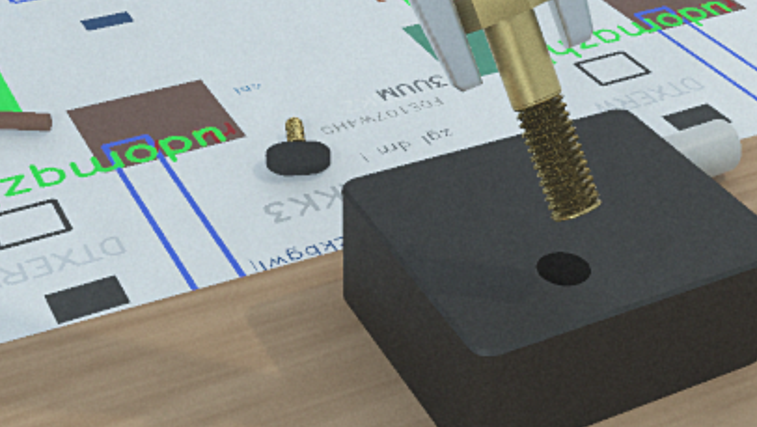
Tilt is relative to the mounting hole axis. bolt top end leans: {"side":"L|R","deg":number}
{"side":"L","deg":28}
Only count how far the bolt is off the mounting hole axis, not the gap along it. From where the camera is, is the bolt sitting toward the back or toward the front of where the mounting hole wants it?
front
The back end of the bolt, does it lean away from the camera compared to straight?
Yes
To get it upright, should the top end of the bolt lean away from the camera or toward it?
toward
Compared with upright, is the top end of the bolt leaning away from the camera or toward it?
away
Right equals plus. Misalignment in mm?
1 mm
